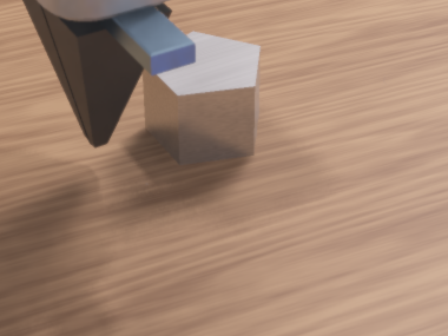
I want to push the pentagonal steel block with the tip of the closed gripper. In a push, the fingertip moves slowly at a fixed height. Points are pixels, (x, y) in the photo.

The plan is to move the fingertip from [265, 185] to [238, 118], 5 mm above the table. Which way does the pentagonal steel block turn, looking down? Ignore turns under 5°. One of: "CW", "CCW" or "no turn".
CCW
